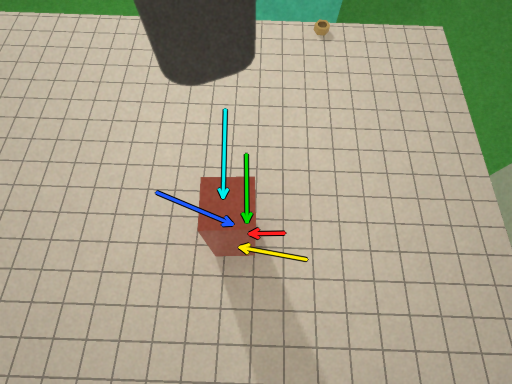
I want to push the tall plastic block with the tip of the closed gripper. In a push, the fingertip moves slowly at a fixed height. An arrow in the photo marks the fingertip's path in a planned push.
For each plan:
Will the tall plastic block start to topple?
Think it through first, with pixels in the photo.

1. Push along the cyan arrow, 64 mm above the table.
Center of mass: (232, 222)
Path: (225, 109) to (223, 197)
The push is 64 mm up, and the edge of the base is 14 mm past the center of mass.
Tipping takes table friction over about 0.2, and most tables have more.
Answer: Yes.
